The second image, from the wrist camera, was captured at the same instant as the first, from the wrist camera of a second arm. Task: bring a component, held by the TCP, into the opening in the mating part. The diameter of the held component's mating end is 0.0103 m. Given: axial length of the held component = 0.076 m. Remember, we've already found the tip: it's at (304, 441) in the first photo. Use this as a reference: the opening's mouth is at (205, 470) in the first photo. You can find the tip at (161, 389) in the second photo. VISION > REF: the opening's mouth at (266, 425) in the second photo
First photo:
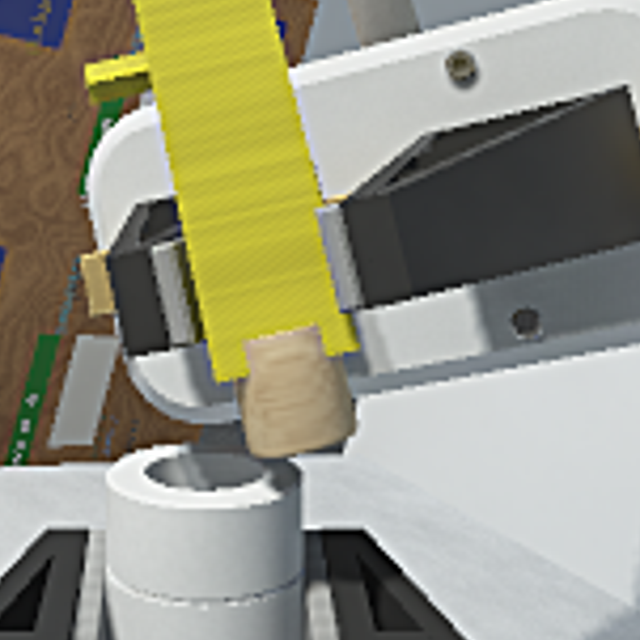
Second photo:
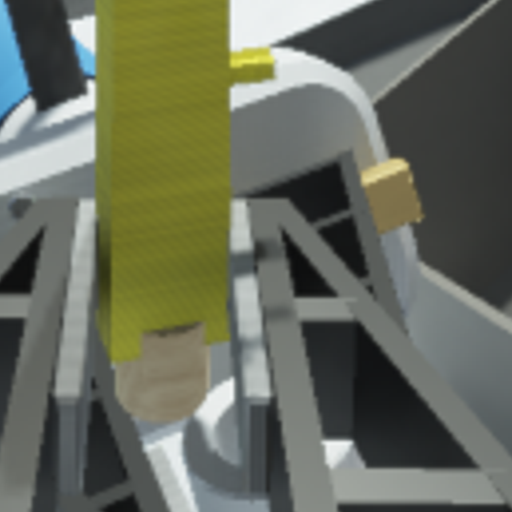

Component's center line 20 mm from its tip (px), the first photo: (254, 228)
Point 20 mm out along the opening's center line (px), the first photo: (205, 263)
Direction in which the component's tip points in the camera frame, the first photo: [0.23, 0.97, -0.09]
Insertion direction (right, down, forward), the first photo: [0.00, 1.00, 0.01]
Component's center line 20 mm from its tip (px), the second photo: (162, 223)
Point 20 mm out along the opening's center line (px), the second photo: (221, 257)
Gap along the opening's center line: 4.5 mm
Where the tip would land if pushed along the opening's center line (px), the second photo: (172, 425)
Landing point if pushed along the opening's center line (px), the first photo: (304, 490)
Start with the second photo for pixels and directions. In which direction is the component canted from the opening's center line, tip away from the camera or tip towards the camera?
Away
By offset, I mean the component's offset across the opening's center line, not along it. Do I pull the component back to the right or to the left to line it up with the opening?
right
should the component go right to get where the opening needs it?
yes
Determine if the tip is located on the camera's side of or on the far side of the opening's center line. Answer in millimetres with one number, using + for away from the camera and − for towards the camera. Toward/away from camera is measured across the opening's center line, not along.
4.5
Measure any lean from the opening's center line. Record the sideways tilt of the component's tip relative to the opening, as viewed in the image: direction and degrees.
Left, 14°
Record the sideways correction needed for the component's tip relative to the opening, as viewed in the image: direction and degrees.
Right, 14°
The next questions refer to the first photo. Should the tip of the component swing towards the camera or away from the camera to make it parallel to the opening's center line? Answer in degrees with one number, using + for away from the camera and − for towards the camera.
6
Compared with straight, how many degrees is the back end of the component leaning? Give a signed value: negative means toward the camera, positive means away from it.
+6°
